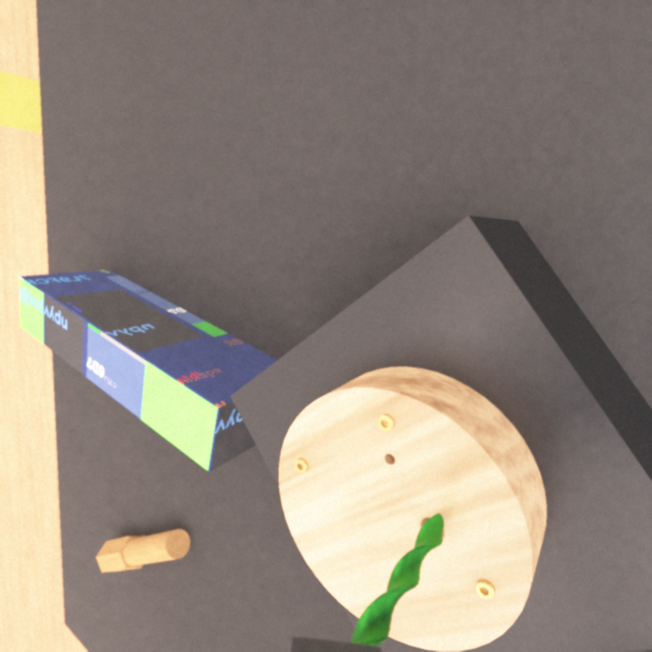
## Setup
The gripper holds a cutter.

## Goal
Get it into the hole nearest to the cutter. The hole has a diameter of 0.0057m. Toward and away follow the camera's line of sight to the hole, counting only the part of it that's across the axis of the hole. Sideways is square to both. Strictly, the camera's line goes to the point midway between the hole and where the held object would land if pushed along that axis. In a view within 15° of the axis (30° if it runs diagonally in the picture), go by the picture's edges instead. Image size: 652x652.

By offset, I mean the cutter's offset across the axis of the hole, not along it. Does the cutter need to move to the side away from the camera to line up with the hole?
Yes
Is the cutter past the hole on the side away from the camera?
No
